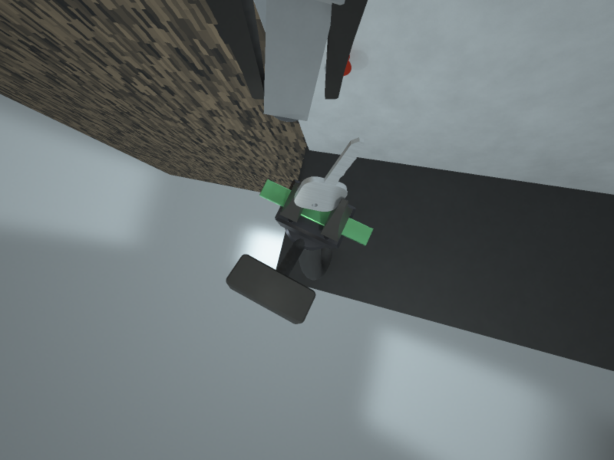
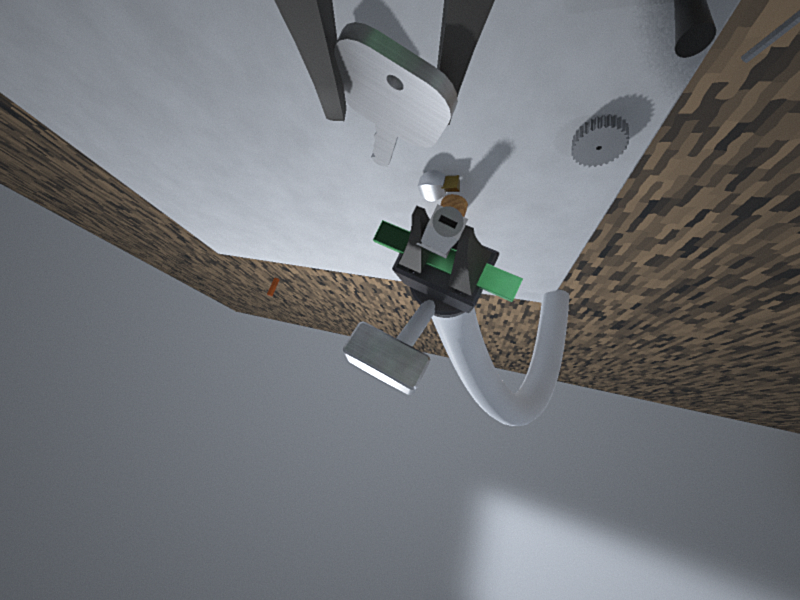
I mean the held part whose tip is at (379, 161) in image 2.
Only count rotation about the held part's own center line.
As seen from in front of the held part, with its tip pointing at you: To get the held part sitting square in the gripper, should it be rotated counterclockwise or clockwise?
Clockwise
